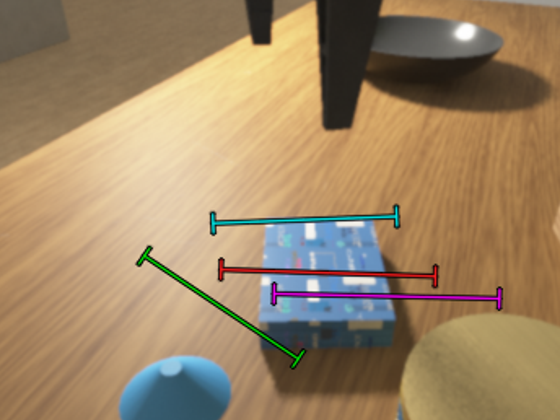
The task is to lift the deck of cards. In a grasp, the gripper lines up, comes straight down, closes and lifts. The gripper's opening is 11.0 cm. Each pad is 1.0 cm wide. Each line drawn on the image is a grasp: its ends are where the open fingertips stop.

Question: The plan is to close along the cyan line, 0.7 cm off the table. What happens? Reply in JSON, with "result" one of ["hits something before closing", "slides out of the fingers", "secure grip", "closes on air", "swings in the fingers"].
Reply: {"result": "closes on air"}
